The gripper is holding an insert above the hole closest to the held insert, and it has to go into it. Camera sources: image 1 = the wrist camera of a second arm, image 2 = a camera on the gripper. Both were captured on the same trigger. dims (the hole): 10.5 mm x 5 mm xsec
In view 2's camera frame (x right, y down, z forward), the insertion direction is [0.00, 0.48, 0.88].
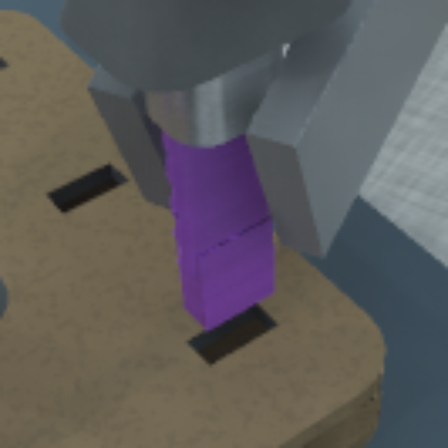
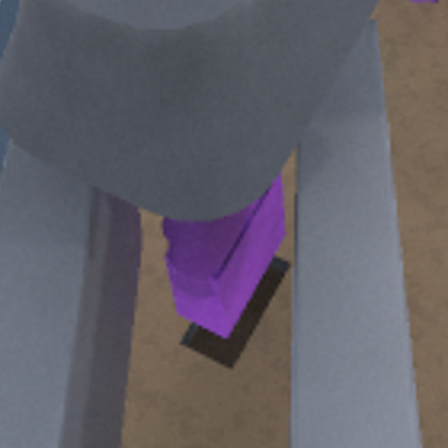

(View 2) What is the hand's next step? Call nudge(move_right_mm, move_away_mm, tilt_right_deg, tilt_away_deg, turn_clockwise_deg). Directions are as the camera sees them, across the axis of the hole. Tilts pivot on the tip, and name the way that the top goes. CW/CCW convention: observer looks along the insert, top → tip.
nudge(0.0, 0.0, 0, 0, 0)
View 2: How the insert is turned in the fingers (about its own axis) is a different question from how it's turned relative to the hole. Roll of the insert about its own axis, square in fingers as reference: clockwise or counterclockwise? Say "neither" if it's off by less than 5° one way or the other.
Clockwise
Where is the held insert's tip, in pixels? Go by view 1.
(230, 301)
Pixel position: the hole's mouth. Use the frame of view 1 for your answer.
(232, 333)
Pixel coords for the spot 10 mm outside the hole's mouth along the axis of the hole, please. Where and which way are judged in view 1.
(228, 275)
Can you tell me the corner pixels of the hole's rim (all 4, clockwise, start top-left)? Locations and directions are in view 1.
(185, 341), (255, 301), (279, 324), (209, 366)
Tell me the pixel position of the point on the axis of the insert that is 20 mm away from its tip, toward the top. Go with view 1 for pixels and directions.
(219, 171)
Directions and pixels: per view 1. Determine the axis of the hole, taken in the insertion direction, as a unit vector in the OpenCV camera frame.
[0.02, 0.62, 0.79]
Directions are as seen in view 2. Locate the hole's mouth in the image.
(236, 303)
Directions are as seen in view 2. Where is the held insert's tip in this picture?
(232, 276)
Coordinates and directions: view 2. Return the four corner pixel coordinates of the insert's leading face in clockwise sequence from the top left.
(237, 217), (283, 238), (227, 337), (180, 314)
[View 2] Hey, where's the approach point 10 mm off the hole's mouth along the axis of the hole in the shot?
(229, 254)
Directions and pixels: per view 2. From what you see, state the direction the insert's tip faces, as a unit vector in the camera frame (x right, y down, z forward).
[0.00, 0.48, 0.88]
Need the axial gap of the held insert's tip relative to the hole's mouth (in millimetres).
6
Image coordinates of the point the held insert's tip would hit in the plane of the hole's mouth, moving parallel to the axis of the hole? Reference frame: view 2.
(236, 303)
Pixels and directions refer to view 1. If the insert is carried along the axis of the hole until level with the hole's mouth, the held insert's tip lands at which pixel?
(232, 333)
